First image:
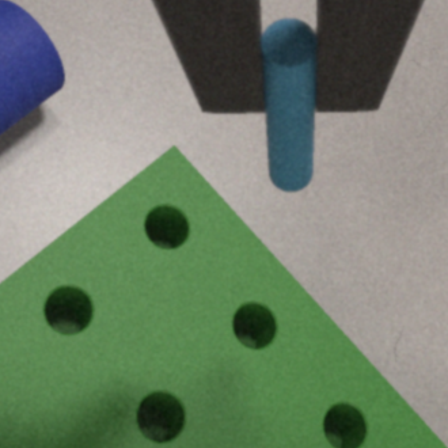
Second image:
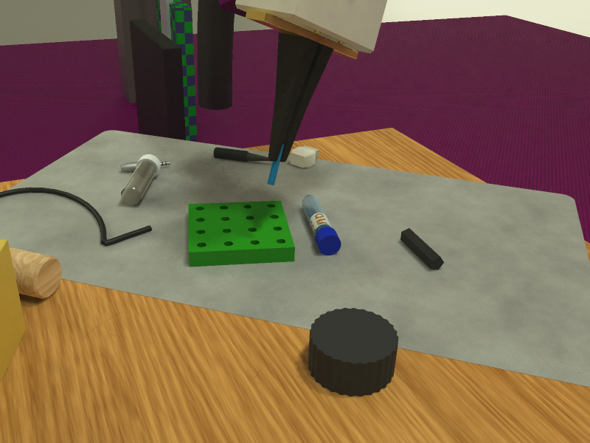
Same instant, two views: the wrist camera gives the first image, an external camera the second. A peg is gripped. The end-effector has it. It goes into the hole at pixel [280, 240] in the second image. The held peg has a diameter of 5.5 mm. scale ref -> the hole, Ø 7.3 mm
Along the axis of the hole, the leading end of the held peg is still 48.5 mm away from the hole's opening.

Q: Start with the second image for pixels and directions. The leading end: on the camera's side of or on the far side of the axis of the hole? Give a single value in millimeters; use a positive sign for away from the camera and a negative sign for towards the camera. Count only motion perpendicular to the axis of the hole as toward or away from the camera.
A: +3.3
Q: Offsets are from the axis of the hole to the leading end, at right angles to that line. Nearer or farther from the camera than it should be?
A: farther
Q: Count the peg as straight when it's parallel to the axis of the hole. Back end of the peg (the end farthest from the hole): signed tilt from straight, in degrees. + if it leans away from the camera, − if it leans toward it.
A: 17°
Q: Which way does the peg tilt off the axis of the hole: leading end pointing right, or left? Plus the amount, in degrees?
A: left, 13°
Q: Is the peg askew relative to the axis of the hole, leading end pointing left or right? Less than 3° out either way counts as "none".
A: left
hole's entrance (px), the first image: [167, 226]
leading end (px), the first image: [290, 171]
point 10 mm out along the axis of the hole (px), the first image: [184, 205]
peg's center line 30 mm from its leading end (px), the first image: [289, 52]
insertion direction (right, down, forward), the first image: [-0.33, 0.45, 0.83]
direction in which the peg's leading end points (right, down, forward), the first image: [0.03, 0.47, 0.88]
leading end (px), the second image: [270, 184]
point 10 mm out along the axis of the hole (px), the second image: [281, 230]
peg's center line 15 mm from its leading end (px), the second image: [275, 165]
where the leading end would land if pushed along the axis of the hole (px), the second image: [269, 238]
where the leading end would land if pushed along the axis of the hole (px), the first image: [183, 284]
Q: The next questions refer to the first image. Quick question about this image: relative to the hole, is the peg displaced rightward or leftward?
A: It's displaced rightward.
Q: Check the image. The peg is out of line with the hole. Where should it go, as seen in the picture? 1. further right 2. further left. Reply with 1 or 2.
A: 2
